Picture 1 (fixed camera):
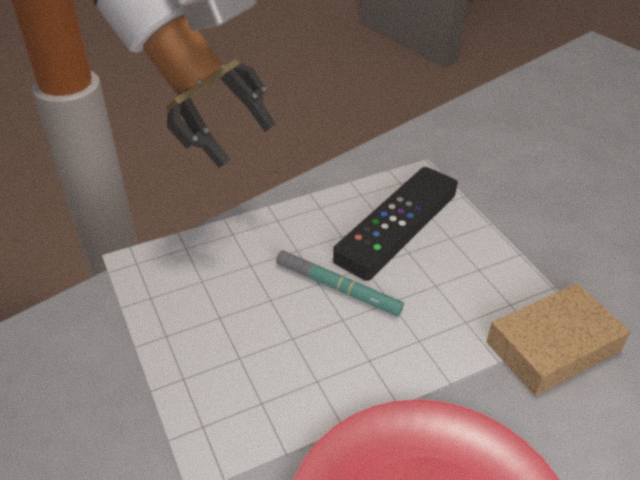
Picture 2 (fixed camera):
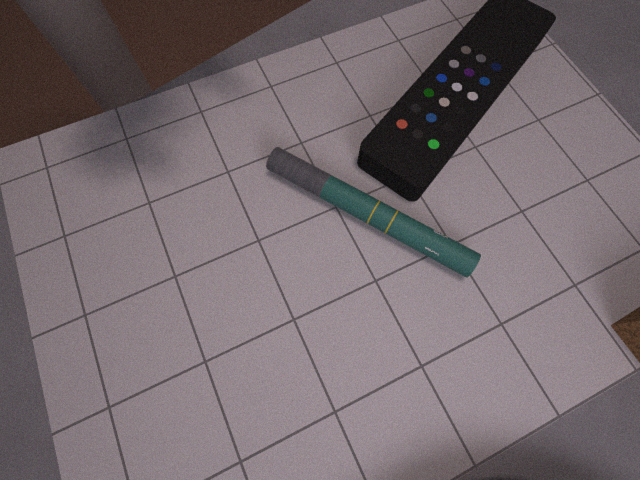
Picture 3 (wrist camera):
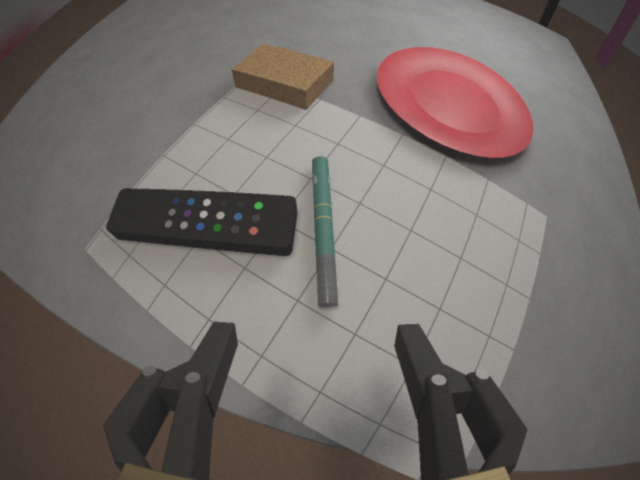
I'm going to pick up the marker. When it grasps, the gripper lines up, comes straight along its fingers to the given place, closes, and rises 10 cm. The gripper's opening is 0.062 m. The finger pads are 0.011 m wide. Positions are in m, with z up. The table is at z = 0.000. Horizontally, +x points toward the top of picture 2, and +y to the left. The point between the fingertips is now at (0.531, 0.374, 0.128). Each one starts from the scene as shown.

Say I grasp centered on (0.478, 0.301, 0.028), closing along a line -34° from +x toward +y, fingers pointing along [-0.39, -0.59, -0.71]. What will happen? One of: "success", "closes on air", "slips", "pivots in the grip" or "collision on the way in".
closes on air

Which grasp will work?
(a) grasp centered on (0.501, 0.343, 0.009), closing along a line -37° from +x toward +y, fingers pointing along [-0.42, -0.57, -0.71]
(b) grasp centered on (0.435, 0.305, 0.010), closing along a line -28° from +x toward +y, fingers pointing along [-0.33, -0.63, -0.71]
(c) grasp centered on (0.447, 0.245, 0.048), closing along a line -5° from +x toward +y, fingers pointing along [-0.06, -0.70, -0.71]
(a)

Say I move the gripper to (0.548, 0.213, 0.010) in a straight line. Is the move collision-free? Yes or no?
No

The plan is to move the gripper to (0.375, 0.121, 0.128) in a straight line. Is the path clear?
Yes.
